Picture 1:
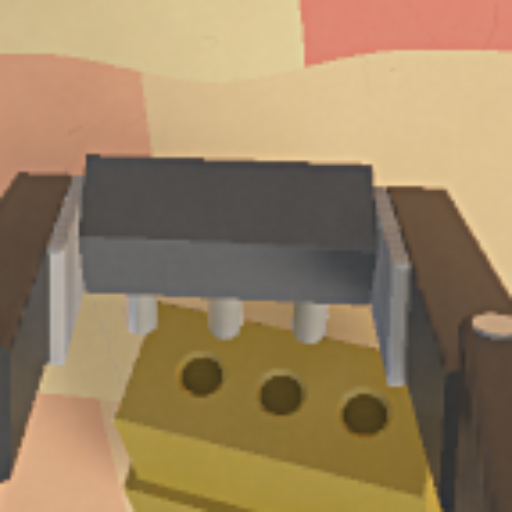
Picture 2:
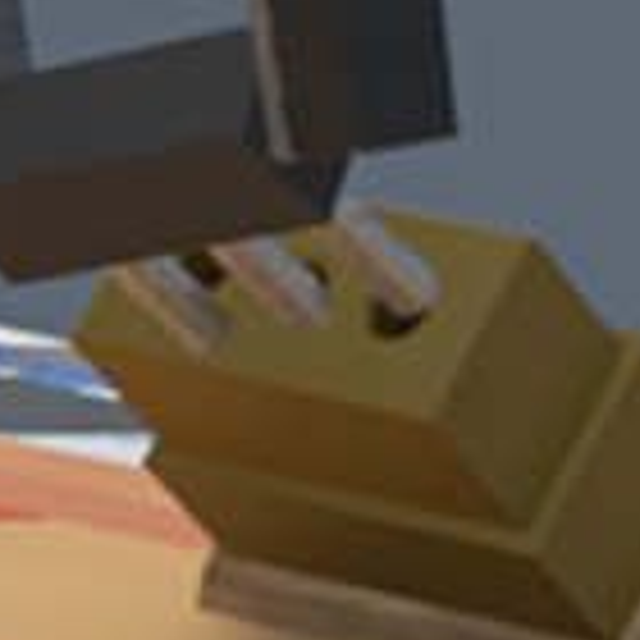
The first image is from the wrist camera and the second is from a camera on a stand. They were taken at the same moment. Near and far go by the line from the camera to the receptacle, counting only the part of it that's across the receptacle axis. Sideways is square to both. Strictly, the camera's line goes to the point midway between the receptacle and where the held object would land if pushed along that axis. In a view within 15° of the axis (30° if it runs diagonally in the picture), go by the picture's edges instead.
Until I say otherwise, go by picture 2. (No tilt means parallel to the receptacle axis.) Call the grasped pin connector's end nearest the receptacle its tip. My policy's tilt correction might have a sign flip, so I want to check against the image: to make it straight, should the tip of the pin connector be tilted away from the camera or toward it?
The tip should be tilted away from the camera.
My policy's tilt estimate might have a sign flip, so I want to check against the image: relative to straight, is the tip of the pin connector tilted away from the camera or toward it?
The tip is tilted toward the camera.
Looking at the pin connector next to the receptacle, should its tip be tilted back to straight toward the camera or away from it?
Its tip should be tilted back away from the camera.
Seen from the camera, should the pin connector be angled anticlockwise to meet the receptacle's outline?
No
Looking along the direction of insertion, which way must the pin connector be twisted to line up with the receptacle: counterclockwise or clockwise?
clockwise
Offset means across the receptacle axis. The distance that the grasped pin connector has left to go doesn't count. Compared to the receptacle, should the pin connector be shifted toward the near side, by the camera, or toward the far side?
Toward the far side, 10.5 mm.
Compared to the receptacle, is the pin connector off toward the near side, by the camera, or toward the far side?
Toward the near side, 10.5 mm.
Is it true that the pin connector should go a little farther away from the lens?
Yes
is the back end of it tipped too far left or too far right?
left
